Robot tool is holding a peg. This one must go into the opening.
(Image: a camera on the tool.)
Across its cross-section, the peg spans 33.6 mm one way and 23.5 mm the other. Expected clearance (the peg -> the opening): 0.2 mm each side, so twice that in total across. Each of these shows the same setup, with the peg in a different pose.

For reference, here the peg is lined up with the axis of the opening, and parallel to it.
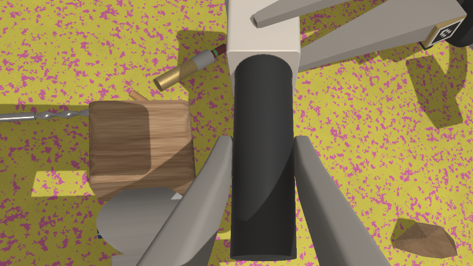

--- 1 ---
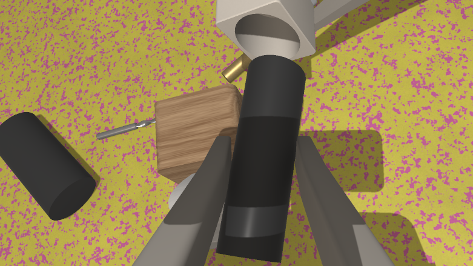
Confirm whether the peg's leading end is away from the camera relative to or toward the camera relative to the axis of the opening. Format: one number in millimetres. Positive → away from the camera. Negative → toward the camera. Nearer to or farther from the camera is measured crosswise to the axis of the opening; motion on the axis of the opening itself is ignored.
+4
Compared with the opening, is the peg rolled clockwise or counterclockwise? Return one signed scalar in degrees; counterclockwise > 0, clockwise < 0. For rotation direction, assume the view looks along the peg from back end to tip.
-22
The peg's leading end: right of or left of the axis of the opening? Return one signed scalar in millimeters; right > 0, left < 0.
+3
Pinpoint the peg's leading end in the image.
(276, 75)
